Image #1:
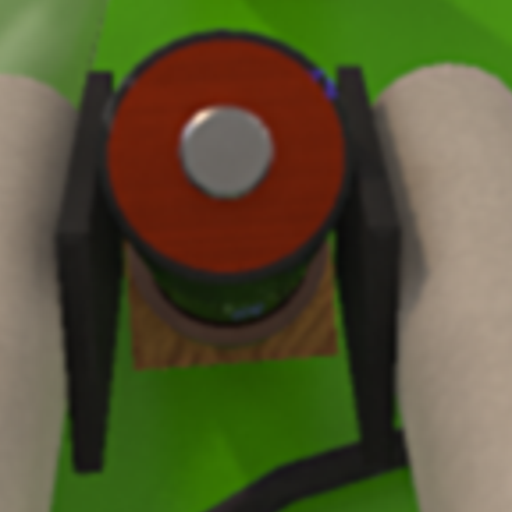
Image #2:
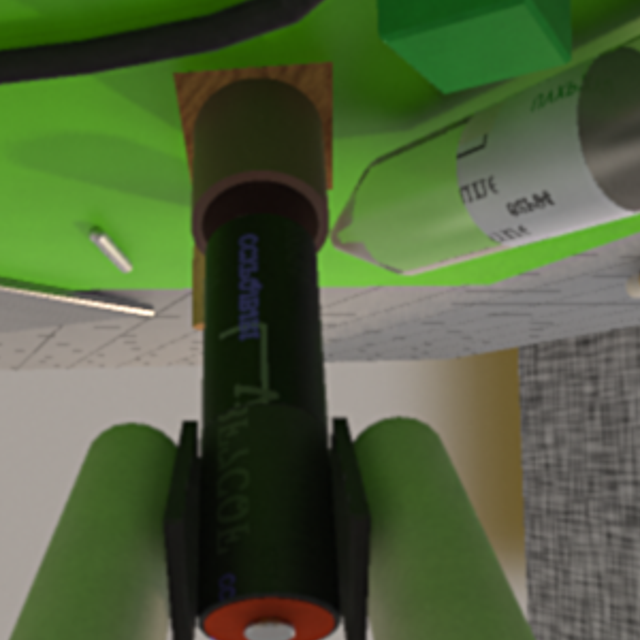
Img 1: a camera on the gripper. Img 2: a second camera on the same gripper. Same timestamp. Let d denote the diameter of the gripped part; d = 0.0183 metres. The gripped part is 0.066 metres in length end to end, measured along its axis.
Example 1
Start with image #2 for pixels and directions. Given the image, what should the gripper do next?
It's lined up and straight, so push it straight in.
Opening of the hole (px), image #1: [228, 244]
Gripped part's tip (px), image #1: [228, 239]
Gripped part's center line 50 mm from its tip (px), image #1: [226, 182]
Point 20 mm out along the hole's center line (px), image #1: [227, 227]
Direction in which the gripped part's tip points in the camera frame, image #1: [0.00, 0.13, 0.99]
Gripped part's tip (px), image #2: [260, 255]
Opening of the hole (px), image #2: [260, 227]
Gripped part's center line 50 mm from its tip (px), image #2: [267, 522]
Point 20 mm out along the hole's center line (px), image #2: [262, 318]
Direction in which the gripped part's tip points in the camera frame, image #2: [-0.02, -0.85, 0.52]
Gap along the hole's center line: 6.4 mm
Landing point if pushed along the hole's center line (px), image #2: [260, 227]
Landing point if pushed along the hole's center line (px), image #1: [228, 245]
